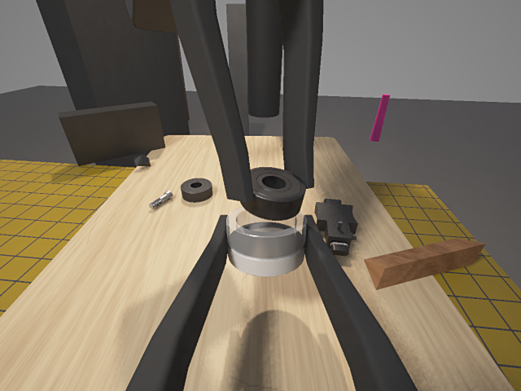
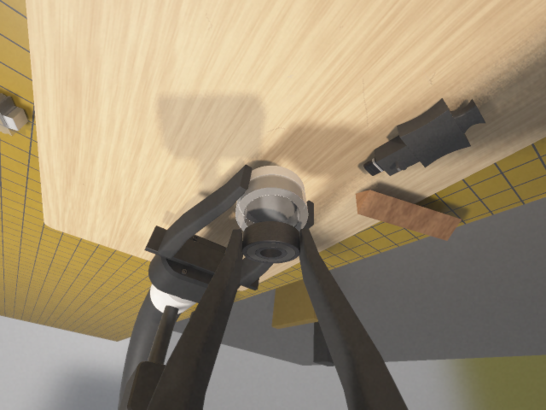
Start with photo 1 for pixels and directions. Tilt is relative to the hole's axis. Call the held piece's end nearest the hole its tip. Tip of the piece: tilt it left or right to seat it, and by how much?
Right by 8.6°
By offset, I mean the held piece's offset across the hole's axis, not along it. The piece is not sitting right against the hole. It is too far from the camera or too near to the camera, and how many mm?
Too near to the camera, by 3.4 mm.
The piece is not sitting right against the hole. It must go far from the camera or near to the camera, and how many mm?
Far from the camera, by 3.4 mm.
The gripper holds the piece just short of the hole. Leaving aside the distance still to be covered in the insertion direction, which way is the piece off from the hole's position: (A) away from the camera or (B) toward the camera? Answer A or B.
B
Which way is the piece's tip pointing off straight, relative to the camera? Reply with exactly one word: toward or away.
away
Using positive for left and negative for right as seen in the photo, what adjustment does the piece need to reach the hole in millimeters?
+2.1 mm
